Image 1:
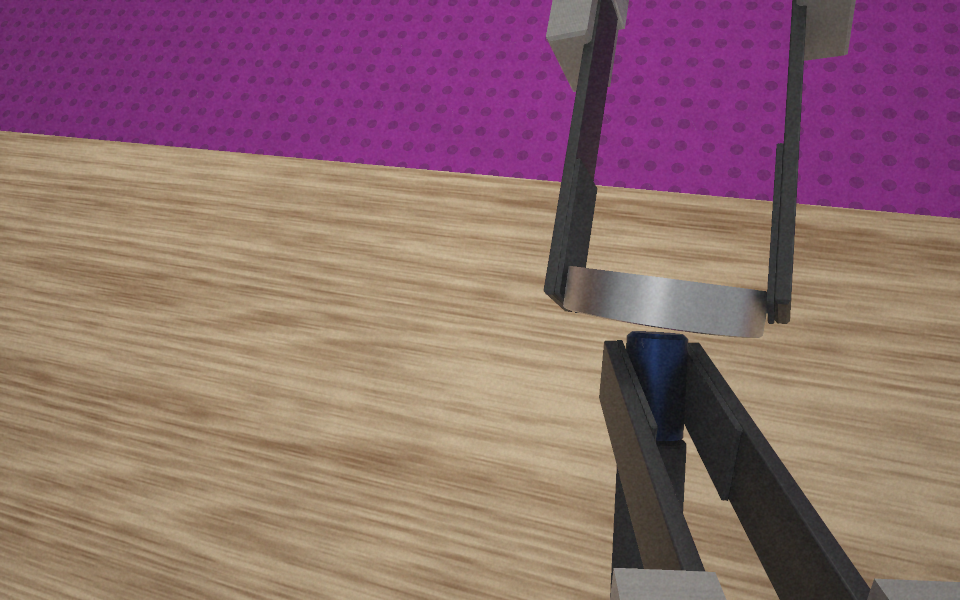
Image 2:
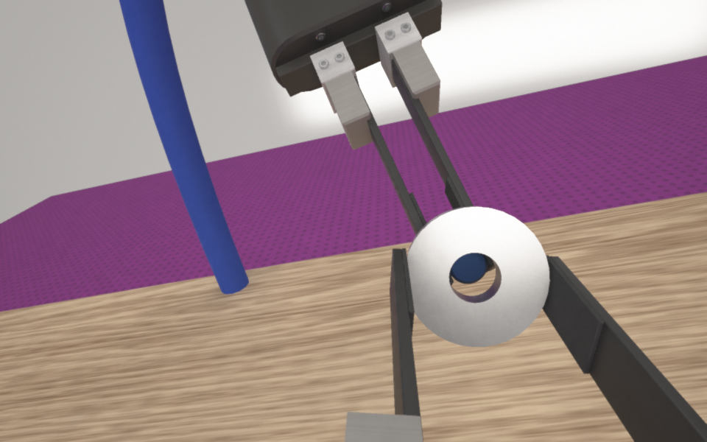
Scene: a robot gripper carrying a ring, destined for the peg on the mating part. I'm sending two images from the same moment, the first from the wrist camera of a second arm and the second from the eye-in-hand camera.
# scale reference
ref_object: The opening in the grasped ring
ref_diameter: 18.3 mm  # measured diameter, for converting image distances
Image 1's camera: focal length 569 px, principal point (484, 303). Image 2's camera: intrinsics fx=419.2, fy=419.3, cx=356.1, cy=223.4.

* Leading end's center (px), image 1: (658, 320)
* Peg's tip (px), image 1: (657, 332)
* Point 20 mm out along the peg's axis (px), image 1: (661, 257)
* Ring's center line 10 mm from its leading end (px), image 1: (663, 283)
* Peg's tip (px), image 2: (468, 265)
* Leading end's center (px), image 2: (471, 272)
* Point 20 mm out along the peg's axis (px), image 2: (481, 276)
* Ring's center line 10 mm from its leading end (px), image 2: (474, 277)
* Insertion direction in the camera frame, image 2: [0.04, -0.09, 0.99]
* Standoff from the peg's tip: 3 mm
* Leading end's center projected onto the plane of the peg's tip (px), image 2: (469, 270)
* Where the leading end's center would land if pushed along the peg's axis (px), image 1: (657, 332)
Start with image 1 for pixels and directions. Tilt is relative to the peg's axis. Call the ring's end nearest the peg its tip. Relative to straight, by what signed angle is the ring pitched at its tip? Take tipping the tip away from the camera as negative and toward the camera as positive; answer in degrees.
-2.5°
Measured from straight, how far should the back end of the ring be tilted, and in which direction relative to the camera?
2.5°, away from the camera
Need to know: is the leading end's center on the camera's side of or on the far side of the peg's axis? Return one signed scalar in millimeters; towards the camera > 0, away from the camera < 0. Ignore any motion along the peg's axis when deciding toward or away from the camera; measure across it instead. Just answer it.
-2
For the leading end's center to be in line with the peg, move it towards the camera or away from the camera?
Towards
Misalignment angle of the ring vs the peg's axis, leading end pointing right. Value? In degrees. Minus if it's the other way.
-5.7
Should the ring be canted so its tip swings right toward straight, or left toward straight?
Right
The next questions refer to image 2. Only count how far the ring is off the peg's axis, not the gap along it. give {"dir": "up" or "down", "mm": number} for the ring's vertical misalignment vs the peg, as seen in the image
{"dir": "down", "mm": 2}
